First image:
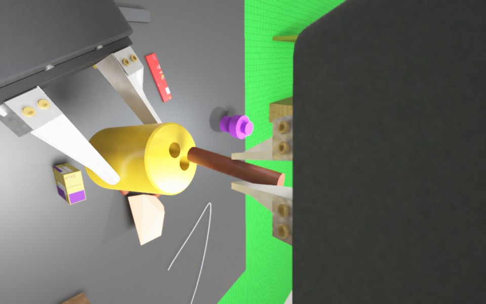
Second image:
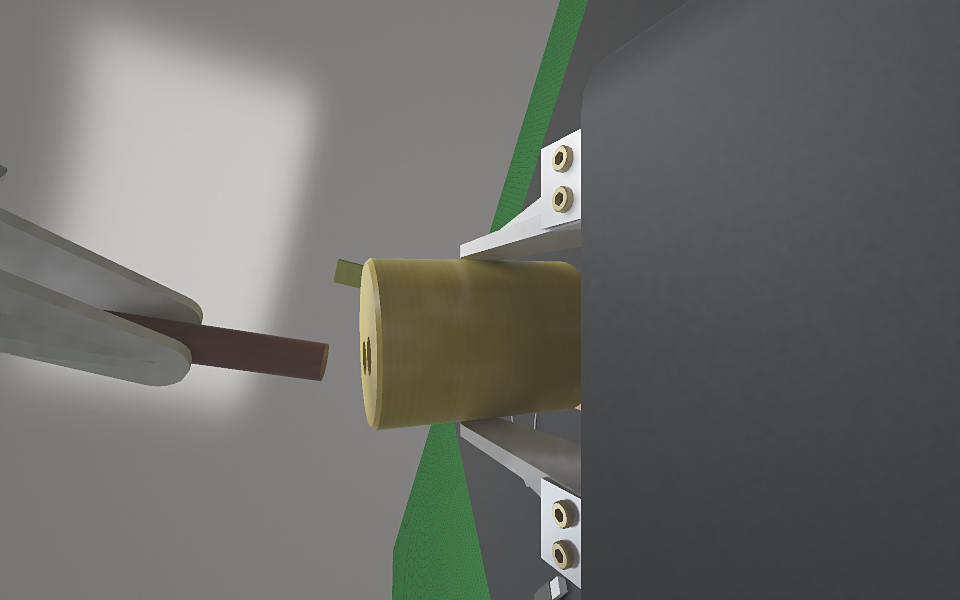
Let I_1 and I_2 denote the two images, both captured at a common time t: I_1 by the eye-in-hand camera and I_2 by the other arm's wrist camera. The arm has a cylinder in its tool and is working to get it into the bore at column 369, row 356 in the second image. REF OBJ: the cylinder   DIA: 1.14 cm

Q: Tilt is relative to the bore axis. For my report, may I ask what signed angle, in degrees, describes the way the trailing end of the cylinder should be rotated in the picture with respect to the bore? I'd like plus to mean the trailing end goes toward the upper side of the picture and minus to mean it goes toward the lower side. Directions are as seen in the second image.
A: -11.8°

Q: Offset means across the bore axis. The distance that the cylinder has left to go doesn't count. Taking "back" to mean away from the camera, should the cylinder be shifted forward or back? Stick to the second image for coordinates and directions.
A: forward

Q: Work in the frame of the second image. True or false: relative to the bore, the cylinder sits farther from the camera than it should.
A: True

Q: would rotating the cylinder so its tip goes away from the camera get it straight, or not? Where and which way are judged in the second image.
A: yes

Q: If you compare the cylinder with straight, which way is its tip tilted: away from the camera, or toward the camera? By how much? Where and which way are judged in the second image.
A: Toward the camera, 8.3 degrees

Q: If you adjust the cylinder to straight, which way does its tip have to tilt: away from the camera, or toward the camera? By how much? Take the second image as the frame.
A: Away from the camera, 8.3 degrees

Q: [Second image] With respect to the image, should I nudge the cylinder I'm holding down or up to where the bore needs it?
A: up

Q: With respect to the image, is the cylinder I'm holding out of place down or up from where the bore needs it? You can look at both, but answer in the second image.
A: down

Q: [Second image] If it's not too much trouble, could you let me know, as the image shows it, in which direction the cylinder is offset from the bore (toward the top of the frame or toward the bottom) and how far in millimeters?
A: Toward the bottom of the frame, 1 mm
